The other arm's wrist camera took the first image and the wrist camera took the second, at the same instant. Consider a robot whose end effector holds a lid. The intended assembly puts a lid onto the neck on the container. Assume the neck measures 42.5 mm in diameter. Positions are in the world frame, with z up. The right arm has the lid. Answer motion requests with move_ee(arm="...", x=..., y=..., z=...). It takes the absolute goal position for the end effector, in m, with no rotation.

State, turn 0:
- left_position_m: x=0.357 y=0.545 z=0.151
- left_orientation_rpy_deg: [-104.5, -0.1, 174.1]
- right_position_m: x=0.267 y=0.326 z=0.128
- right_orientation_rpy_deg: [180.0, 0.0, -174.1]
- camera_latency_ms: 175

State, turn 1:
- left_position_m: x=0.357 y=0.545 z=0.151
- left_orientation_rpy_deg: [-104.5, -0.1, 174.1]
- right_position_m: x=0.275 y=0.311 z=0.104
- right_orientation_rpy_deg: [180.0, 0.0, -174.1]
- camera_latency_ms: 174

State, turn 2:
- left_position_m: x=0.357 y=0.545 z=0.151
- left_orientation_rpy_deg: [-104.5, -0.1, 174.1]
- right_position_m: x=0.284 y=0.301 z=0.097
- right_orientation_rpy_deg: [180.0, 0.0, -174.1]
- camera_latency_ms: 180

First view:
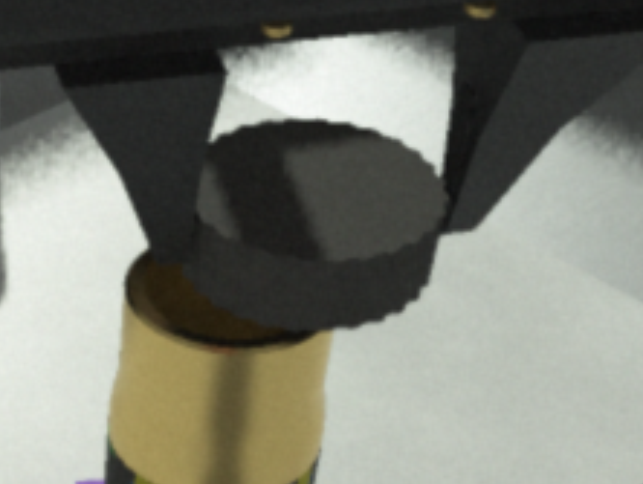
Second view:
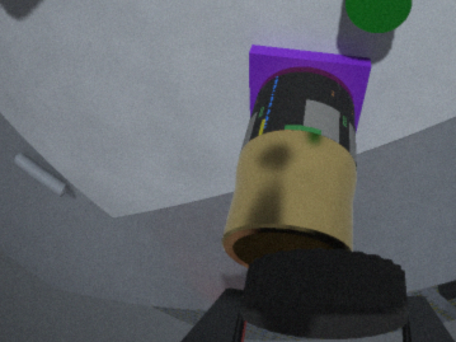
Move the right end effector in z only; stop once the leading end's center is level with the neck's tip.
move_ee(arm="right", x=0.284, y=0.301, z=0.090)
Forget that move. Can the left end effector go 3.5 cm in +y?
move_ee(arm="left", x=0.357, y=0.580, z=0.151)
